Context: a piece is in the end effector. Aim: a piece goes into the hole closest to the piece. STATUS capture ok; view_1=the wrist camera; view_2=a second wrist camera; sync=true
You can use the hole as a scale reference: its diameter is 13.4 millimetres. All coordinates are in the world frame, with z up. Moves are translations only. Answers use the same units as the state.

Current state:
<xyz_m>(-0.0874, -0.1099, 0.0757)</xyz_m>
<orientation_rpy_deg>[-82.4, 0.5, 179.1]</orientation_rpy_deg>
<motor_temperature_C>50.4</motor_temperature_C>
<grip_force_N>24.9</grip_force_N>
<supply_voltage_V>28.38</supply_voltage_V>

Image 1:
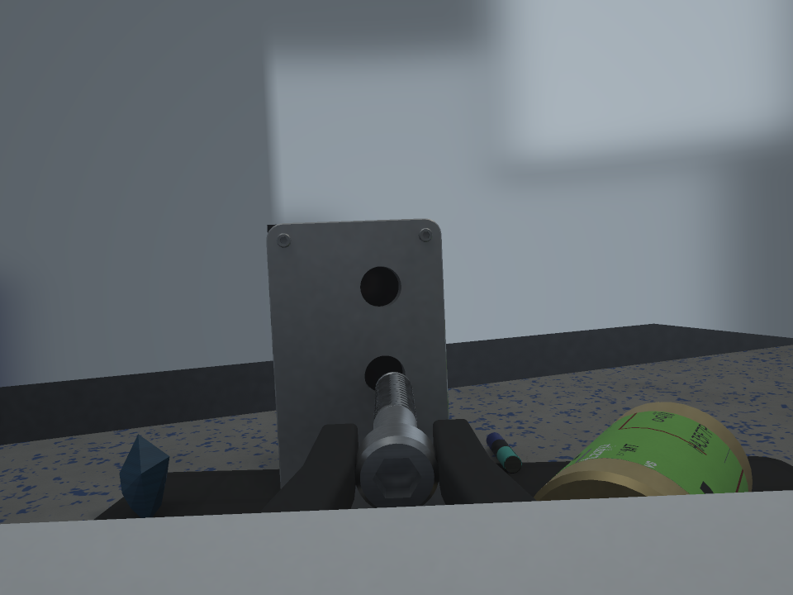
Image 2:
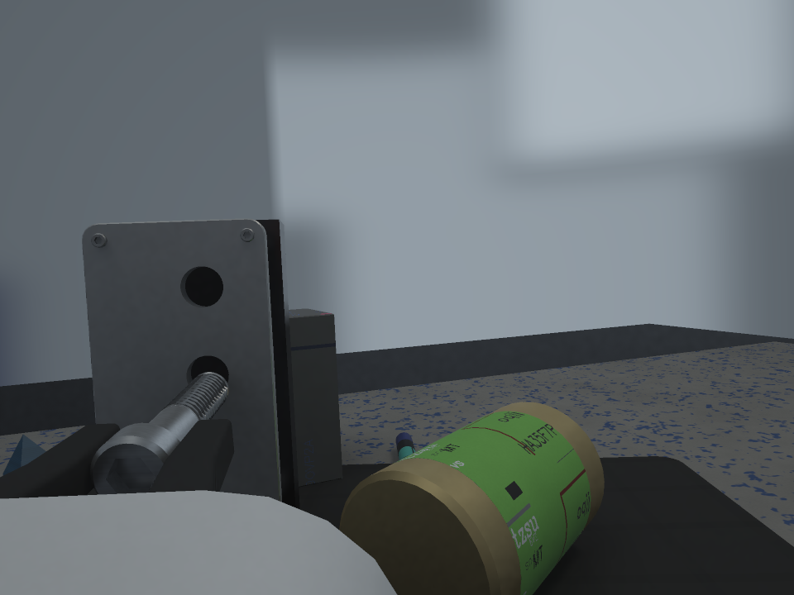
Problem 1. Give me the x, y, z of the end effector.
(-0.0874, -0.1099, 0.0757)
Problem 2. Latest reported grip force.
24.9 N
